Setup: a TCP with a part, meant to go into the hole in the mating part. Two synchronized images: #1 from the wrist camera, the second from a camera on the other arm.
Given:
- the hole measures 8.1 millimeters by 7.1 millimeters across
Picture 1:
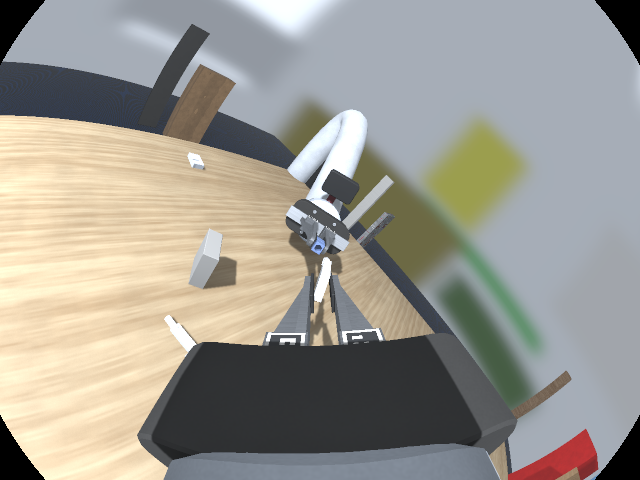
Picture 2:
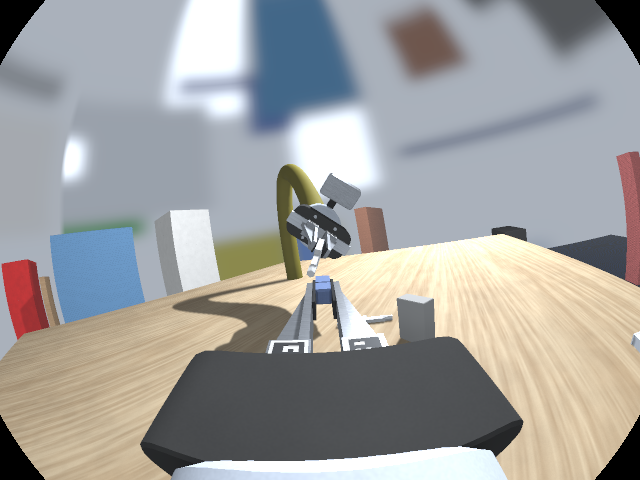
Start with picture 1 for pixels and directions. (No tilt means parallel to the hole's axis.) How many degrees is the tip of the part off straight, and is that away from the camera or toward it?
6°, away from the camera
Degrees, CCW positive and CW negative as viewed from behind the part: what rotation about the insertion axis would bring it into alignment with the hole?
-16°
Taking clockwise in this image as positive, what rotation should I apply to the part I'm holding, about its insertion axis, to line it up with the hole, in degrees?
+16°
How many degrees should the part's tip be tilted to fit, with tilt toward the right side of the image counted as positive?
-4°
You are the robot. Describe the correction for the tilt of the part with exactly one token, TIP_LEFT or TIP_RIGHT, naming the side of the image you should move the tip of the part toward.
TIP_LEFT
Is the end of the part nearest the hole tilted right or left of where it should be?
right
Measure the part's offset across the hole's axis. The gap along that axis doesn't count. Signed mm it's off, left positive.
-7.3 mm
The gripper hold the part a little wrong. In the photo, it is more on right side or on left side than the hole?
Right side
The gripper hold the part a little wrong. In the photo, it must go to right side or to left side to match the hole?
Left side
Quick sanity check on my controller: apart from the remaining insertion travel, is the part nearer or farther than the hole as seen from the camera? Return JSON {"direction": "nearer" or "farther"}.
{"direction": "farther"}
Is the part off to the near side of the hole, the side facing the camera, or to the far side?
far
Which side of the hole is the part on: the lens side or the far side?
the far side
